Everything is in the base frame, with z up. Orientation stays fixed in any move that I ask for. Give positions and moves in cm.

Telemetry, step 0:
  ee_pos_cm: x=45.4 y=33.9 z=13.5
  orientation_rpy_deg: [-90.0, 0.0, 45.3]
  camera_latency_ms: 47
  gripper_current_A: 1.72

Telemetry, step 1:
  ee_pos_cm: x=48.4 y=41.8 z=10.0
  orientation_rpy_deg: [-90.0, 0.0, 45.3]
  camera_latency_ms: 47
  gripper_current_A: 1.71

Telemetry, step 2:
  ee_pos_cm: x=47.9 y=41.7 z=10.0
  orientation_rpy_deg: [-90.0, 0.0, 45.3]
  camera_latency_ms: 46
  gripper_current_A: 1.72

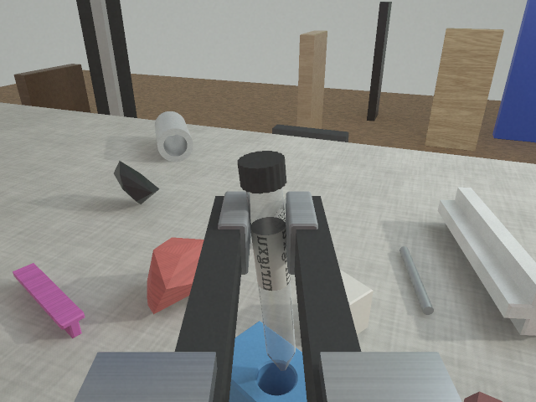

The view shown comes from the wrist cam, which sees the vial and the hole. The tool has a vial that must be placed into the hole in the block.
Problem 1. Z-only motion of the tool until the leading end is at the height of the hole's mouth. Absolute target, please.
x=47.9 y=41.7 z=9.8
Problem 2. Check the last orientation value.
[-90.0, 0.0, 45.3]
